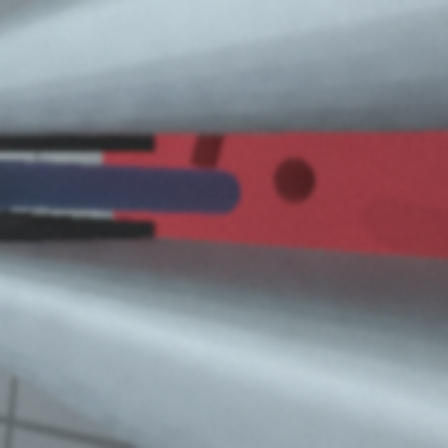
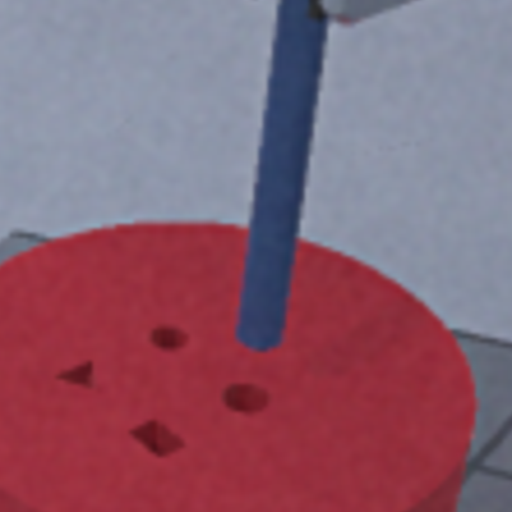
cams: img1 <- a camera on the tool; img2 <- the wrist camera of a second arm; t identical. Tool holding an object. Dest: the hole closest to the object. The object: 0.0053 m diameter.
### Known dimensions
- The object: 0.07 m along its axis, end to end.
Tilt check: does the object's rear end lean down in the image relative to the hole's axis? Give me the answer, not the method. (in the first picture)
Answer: No
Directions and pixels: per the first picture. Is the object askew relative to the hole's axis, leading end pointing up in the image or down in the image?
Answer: Down
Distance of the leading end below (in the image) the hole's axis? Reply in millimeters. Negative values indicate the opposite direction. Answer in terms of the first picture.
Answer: 1.4
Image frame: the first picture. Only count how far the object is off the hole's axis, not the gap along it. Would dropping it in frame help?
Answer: No
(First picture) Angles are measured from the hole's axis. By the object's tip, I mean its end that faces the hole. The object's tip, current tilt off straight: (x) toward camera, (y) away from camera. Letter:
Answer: y
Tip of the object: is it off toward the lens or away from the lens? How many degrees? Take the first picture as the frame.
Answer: Away from the lens, 5°
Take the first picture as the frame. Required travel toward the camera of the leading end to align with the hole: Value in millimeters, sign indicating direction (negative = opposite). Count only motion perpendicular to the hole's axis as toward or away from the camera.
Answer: 1.4
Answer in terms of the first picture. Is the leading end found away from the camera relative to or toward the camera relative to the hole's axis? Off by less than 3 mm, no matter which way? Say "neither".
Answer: neither
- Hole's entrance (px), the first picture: [294, 180]
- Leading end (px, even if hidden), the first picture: [223, 192]
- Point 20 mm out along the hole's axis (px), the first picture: [163, 180]
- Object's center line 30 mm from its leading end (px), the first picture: [30, 184]
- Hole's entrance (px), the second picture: [245, 397]
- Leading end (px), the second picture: [258, 340]
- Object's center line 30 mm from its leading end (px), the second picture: [293, 88]
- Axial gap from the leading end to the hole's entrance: 9.4 mm
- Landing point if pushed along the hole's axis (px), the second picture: [250, 408]
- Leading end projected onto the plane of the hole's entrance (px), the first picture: [283, 192]
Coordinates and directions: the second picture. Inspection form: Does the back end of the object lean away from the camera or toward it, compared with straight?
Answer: The back end leans 5° away from the camera.
